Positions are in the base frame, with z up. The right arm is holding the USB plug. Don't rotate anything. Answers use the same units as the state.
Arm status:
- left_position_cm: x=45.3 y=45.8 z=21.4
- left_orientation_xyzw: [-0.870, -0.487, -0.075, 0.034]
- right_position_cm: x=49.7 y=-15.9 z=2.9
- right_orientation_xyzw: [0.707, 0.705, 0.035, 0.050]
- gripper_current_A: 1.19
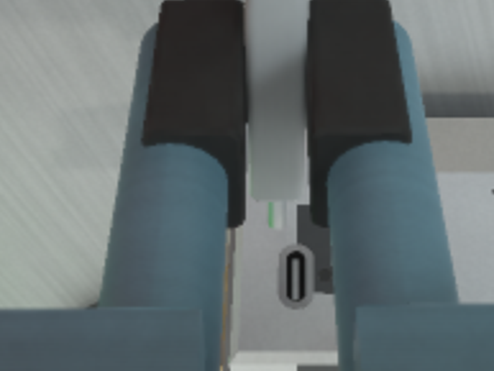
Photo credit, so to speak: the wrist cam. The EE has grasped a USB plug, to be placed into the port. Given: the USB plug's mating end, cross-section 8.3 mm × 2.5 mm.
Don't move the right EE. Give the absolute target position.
x=49.7 y=-15.9 z=2.9
